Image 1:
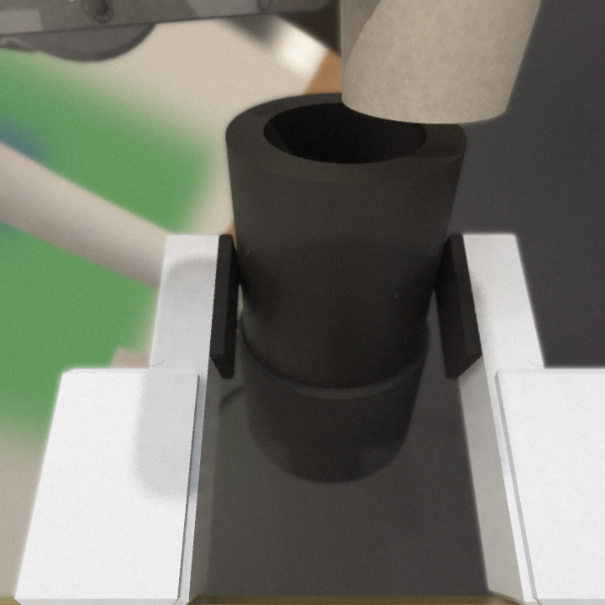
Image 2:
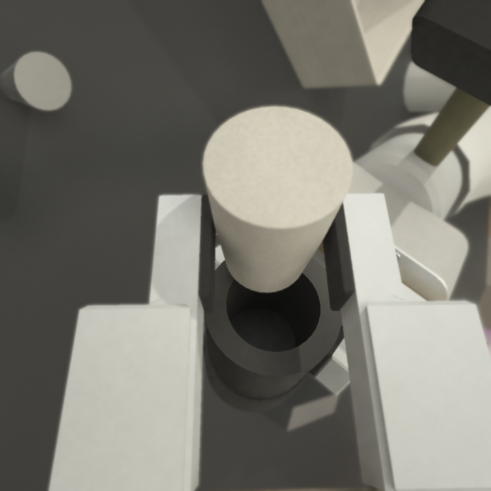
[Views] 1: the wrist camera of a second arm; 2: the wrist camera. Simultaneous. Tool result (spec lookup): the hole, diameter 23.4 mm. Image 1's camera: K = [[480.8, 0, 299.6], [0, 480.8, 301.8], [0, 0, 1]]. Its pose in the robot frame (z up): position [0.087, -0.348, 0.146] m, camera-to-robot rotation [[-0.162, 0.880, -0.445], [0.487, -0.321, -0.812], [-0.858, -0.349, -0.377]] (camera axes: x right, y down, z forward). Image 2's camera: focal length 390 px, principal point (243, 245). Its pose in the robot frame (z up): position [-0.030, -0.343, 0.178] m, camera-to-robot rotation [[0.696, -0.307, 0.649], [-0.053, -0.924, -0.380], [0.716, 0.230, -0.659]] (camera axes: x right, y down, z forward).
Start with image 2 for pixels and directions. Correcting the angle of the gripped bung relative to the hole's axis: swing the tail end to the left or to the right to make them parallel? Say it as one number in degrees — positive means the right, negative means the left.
+2
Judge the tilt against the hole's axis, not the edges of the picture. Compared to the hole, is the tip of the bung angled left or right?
Right.
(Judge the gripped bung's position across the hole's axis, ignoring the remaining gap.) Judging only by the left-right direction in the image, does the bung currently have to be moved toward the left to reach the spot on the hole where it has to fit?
No
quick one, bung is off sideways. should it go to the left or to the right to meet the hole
to the right
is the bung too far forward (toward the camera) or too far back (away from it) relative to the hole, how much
too far back, 10 mm
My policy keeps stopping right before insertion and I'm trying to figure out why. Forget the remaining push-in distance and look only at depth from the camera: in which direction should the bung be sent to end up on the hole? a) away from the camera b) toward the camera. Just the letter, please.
b
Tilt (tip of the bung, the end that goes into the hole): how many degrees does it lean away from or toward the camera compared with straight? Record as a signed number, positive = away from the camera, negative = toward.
4°
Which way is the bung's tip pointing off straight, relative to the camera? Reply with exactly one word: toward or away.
away
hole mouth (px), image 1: (344, 129)
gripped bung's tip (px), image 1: (421, 100)
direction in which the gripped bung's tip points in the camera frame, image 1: [0.00, 0.81, 0.59]
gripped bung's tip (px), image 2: (265, 253)
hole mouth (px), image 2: (273, 304)
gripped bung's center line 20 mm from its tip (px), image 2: (270, 212)
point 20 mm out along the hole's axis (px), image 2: (285, 270)
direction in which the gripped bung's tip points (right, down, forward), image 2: [0.00, 0.43, 0.90]
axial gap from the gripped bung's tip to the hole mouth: 6 mm
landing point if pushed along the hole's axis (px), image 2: (262, 264)
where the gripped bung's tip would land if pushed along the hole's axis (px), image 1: (414, 147)
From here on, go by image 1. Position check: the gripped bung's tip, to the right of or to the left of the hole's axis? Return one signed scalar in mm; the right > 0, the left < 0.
+10
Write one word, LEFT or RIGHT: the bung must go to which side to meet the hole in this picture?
LEFT
